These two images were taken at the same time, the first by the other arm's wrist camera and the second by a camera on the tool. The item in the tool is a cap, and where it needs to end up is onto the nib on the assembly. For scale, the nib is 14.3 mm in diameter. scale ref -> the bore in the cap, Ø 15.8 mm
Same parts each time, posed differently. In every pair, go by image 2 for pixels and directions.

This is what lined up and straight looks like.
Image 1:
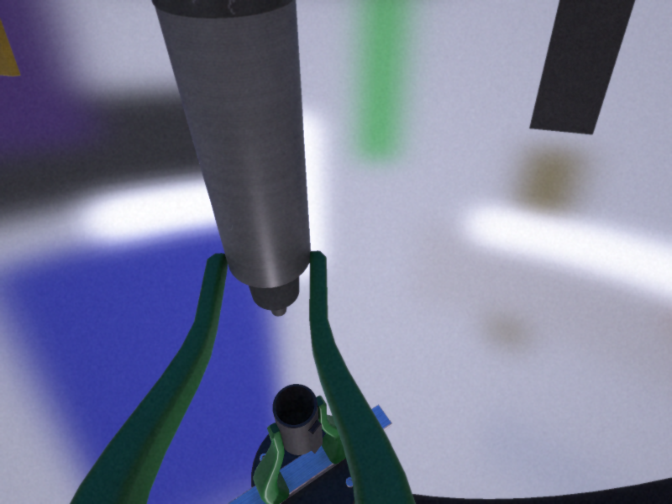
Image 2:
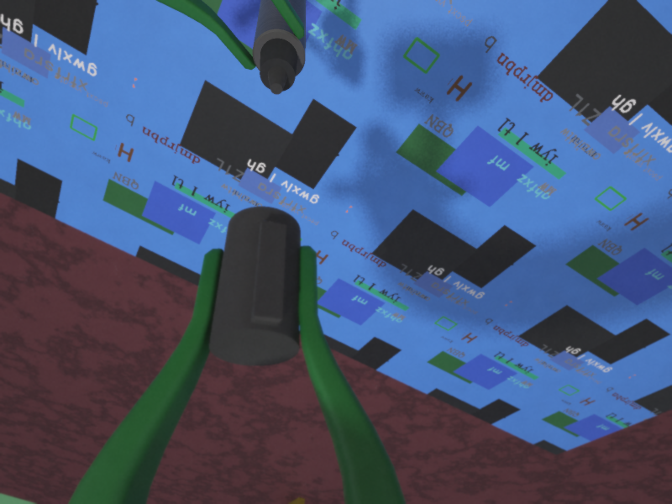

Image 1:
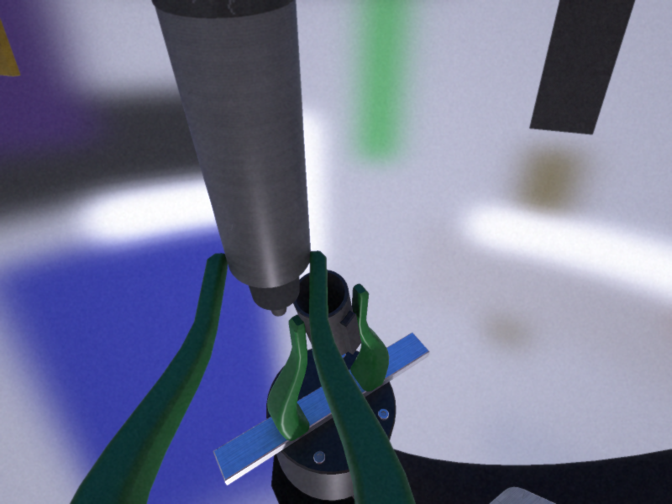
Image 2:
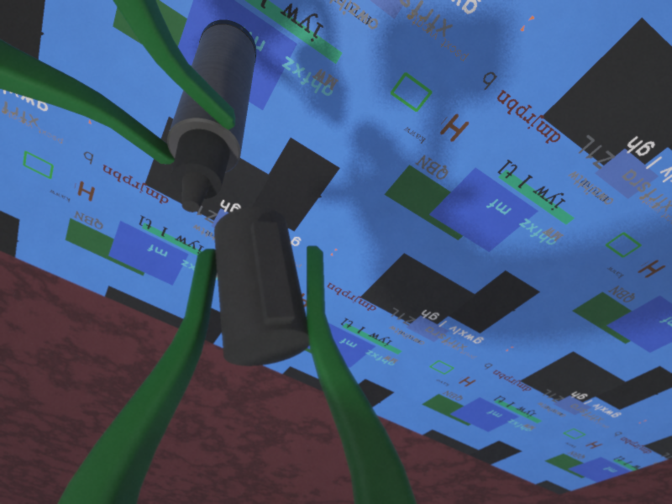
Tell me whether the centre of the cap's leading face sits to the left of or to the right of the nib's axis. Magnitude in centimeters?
right, 1.54 cm

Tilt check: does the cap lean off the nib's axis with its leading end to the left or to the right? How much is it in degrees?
left, 11°

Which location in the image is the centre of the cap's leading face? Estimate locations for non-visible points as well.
[251, 229]

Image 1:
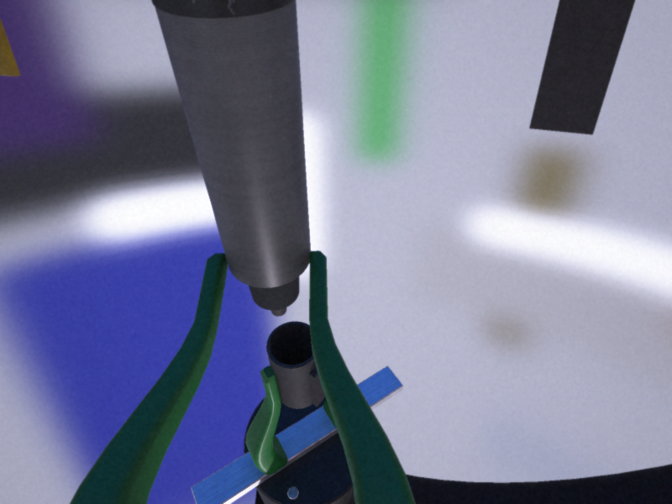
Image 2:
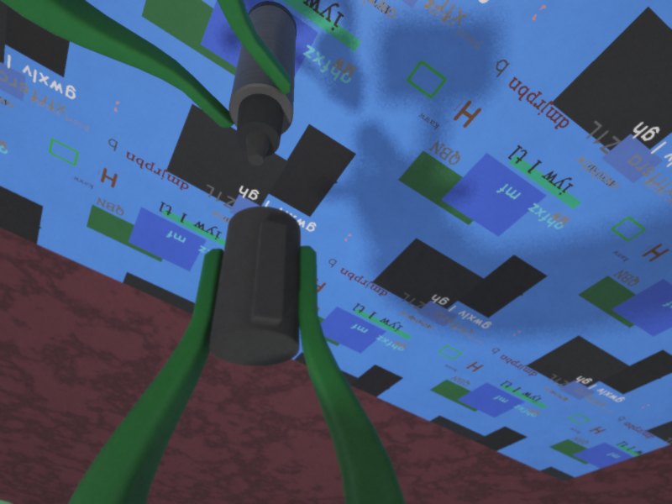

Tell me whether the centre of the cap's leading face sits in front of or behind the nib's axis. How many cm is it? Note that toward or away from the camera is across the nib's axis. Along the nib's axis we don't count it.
behind, 0.14 cm

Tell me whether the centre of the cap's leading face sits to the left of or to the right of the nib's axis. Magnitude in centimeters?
right, 0.41 cm

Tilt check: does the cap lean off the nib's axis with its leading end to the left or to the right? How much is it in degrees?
0°

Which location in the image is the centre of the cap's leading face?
[264, 230]
